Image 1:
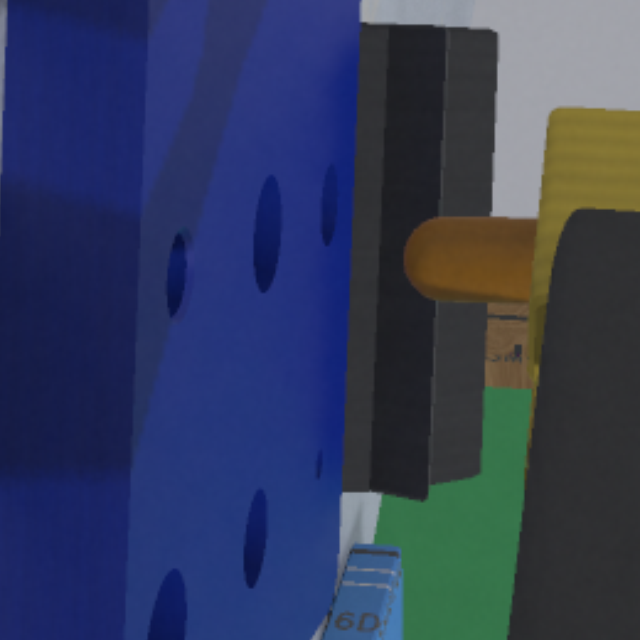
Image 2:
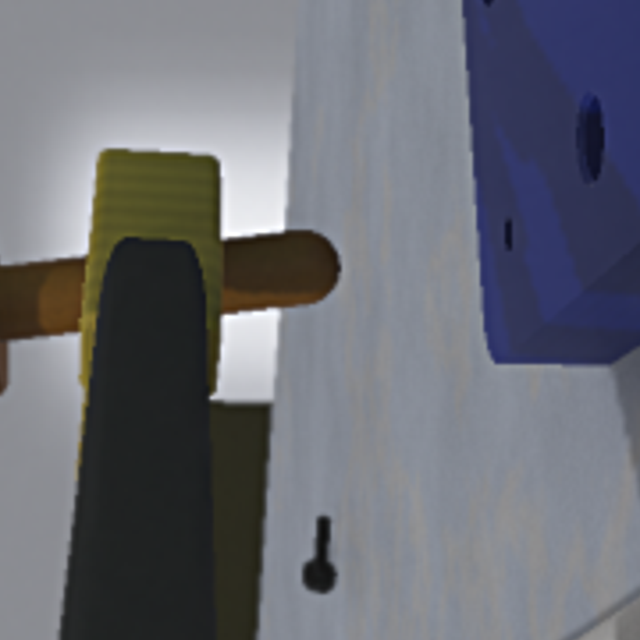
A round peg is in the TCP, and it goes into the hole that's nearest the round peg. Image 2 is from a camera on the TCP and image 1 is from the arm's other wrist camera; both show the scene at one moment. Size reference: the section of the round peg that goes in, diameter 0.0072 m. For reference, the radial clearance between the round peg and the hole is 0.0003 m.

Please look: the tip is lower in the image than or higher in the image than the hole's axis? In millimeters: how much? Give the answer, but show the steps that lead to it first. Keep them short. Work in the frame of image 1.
Tip at (405, 257), hole at (180, 275)
Gap along the axis ≈ 22.7 mm
Pushed straight in, it lands at (145, 243)
Its miss has a component of 29.4 px up in the image
Scale that way ≈ 11.31 px/mm
Offset = 29.4 / 11.31 = 2.6 mm
Final answer: Higher, 2.6 mm
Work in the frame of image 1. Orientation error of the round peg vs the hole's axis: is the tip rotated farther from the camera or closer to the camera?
Farther
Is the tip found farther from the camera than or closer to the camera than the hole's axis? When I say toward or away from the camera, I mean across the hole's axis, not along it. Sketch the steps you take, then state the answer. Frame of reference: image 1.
Image 1: tip at (405, 257), hole at (180, 275)
Image 2: tip at (339, 262), hole at (589, 138)
Let g be the gap along the axis, d the offset away from image 1's camera, and s the offset downward in image 1
s ≈ -2.6 mm
In image 1 it looks 18.6 mm out along the axis: 0.96 g + 0.27 d = 18.6
In image 2 it looks 11.9 mm across the axis (down is positive): -0.98 d - 0.19 s = 11.9
Solving: g = 22.6 mm, d = -11.6 mm
Final answer: Closer
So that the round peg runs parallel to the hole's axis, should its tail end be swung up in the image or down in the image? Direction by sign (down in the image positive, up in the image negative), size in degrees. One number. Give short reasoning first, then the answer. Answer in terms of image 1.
Tip at (405, 257)
10 mm back along its center line: (520, 260)
If it were straight, that would be at (523, 264)
The difference has a component of 3.4 px up in the image
At about 12.03 px/mm, that's 3.4 / 12.03 = 0.3 mm
Its tail end leans asin(0.3 / 10) = 2° that way, so its tip points down in the image
Final answer: 2
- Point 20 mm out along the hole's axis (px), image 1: (394, 287)
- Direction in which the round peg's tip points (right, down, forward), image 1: [-0.97, 0.01, 0.24]
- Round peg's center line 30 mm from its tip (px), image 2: (20, 301)
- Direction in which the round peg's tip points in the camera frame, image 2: [0.99, -0.13, -0.06]
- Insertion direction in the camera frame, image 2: [1.00, 0.01, -0.06]
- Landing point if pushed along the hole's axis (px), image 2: (588, 266)
